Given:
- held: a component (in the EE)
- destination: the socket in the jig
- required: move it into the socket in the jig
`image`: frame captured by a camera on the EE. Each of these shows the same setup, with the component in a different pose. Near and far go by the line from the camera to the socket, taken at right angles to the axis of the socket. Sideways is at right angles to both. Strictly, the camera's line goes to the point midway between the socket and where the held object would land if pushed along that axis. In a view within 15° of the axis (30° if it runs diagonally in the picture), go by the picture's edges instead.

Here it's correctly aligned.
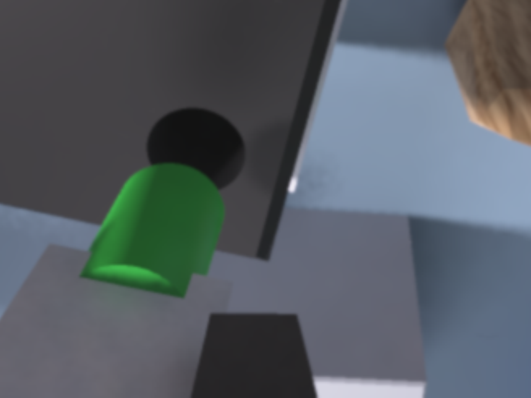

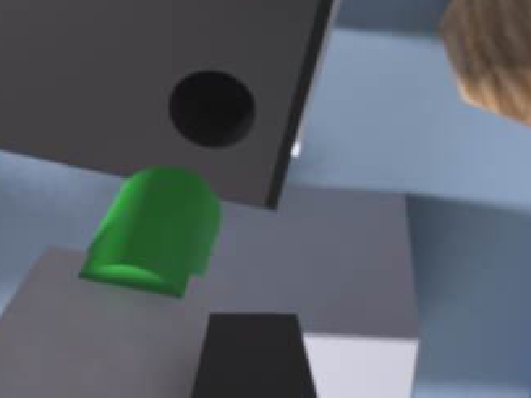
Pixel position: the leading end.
(170,209)
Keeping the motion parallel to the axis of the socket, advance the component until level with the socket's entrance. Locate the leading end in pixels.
(212,110)

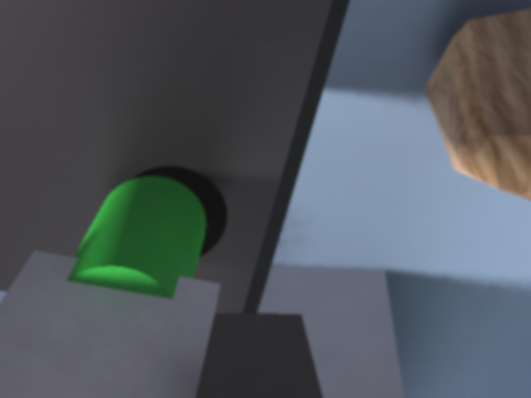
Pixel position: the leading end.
(154,220)
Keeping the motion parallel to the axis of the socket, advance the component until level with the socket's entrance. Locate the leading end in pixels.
(156,215)

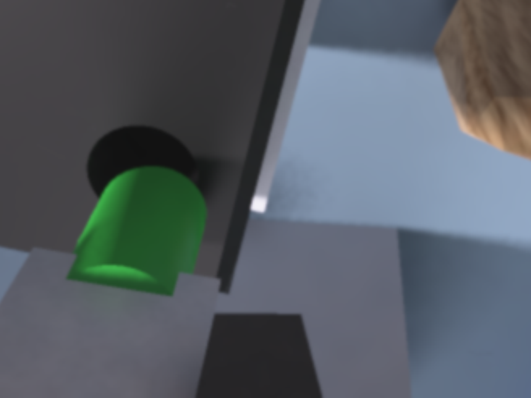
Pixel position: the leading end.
(154,209)
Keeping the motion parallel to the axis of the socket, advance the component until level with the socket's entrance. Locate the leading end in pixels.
(160,197)

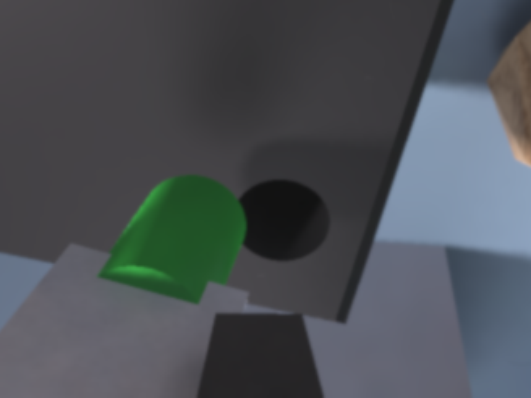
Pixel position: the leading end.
(196,219)
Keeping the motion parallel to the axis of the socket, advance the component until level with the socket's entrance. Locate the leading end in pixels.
(212,172)
